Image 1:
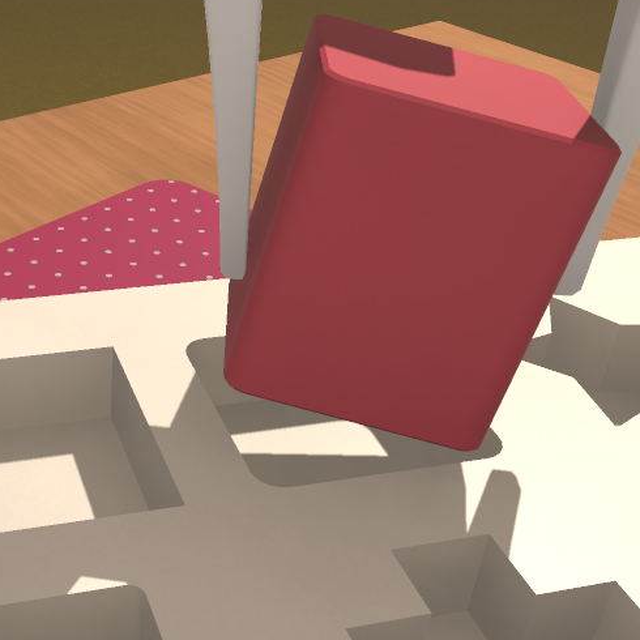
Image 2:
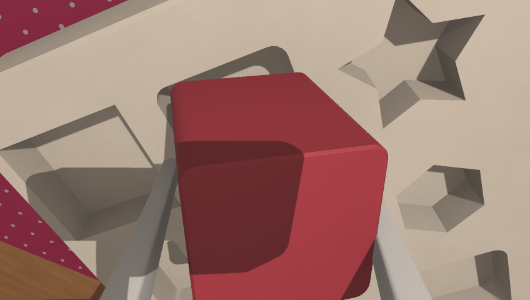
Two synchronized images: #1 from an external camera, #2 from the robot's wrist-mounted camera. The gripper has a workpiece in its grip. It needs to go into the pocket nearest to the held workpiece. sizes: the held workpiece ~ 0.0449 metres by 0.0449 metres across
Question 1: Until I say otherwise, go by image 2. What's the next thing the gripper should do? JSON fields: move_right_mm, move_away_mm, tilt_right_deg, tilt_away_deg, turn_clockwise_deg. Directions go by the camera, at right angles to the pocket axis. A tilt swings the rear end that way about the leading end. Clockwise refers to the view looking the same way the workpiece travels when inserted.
{"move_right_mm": -0.3, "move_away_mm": -0.8, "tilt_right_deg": -11, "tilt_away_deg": 5, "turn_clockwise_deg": -21}
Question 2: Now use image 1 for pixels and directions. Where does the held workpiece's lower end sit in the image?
(343, 359)
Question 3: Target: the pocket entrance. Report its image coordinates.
(335, 394)
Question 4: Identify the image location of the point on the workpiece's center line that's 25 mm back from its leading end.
(391, 237)
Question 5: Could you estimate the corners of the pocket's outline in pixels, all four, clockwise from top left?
(178, 341), (394, 316), (514, 454), (261, 491)
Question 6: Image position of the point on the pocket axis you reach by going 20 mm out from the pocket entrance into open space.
(350, 302)
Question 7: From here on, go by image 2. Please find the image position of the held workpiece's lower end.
(243, 139)
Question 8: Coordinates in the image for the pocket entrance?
(243, 125)
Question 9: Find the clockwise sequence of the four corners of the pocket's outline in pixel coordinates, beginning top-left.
(150, 92), (282, 41), (325, 155), (211, 194)
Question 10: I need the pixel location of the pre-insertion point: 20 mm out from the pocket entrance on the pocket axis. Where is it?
(242, 156)
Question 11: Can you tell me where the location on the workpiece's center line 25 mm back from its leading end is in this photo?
(260, 177)
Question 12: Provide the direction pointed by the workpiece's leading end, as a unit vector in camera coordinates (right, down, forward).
[-0.23, -0.45, 0.86]
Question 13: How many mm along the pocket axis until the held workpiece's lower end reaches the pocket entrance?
8 mm
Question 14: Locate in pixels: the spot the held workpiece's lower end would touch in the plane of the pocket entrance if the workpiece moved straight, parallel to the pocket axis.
(243, 127)
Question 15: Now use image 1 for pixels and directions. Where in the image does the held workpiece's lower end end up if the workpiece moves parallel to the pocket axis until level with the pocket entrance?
(337, 396)
